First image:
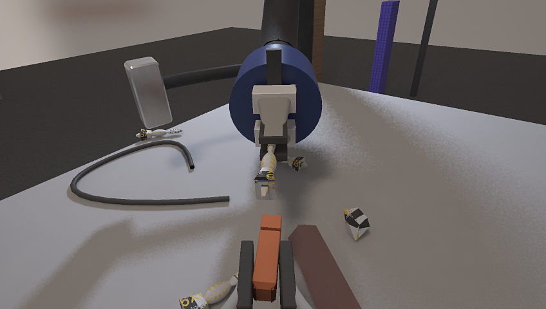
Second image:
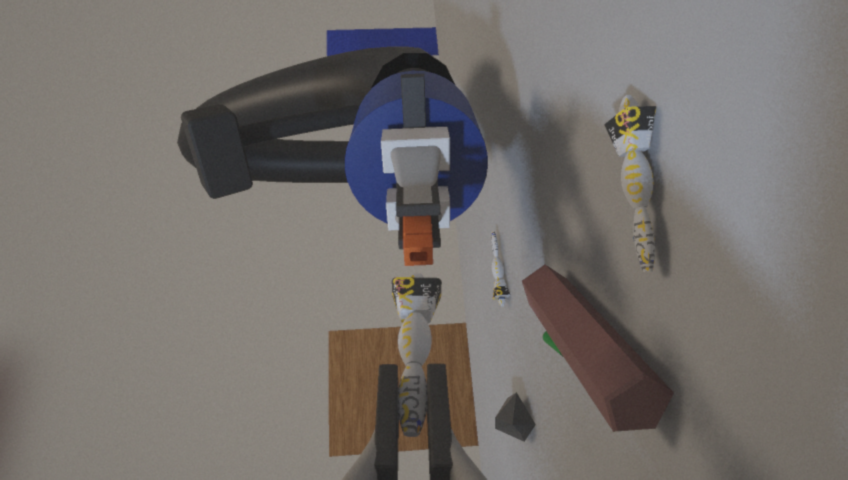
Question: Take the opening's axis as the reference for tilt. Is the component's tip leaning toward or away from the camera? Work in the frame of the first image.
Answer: It's leaning away from the camera.
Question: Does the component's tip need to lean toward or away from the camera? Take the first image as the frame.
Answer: It needs to lean toward the camera.
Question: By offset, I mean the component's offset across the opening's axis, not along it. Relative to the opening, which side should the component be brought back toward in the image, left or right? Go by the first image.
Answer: Right
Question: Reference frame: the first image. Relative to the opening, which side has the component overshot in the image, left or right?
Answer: Left
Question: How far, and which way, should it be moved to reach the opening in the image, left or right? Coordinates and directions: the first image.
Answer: 6 mm right
